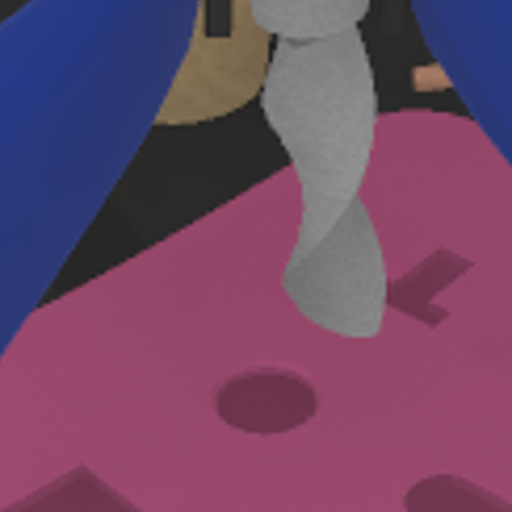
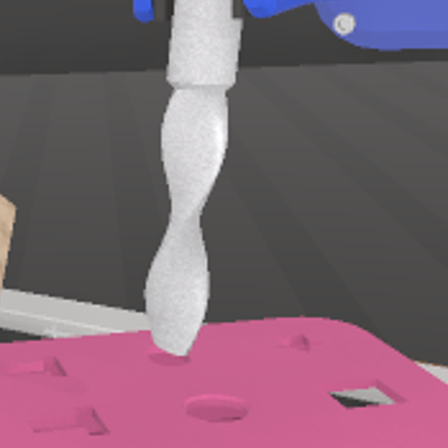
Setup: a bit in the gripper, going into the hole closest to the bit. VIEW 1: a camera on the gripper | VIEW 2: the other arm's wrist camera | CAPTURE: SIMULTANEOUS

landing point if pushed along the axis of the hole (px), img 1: (337, 377)

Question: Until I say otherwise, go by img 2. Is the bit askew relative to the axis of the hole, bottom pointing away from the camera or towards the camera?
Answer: towards

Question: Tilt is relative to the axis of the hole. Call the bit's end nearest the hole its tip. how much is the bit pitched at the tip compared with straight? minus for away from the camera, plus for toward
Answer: +3°

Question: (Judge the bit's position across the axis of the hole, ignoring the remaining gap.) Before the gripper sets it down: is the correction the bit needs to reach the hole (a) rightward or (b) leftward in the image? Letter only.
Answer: a

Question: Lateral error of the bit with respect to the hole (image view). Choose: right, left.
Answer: Left
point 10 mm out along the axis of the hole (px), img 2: (218, 353)
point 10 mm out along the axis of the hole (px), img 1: (264, 337)
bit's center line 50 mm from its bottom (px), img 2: (204, 43)
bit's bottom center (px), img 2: (170, 346)
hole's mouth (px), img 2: (216, 407)
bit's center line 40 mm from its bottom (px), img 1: (313, 39)
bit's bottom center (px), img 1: (337, 314)
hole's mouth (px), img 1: (266, 396)
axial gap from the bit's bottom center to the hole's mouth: 11 mm
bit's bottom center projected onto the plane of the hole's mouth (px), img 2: (169, 403)
